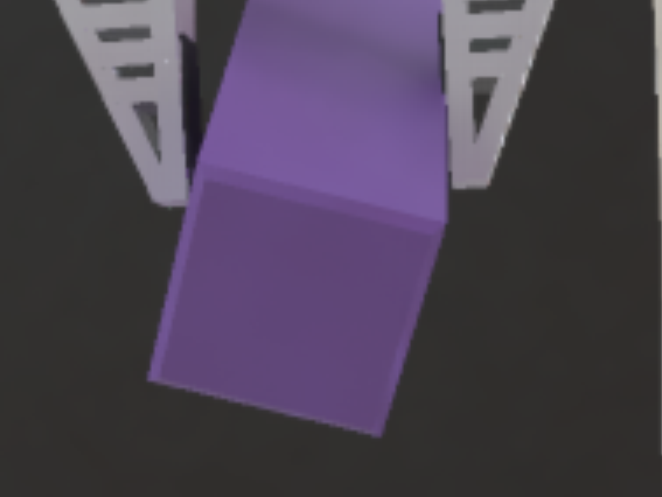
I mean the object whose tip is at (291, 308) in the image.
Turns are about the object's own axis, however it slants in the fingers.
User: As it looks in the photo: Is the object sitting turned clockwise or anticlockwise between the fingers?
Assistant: Clockwise
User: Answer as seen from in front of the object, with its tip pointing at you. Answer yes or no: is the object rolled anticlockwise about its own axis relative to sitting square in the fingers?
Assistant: No
